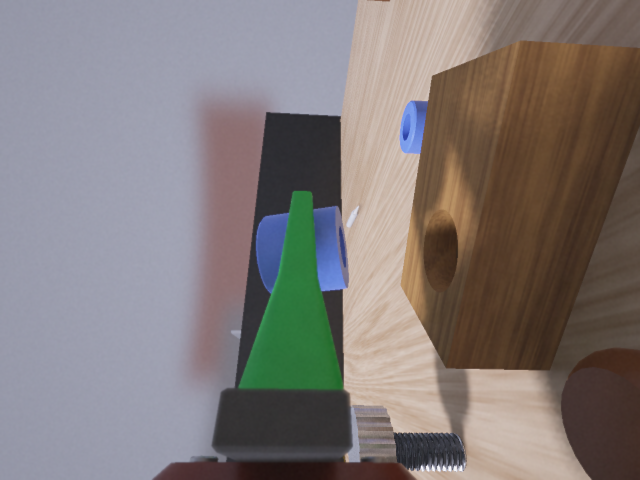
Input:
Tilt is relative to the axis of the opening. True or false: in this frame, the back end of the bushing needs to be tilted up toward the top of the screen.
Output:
True

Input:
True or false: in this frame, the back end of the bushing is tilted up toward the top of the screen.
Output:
False

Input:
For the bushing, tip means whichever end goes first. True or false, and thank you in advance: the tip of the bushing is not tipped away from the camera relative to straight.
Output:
True
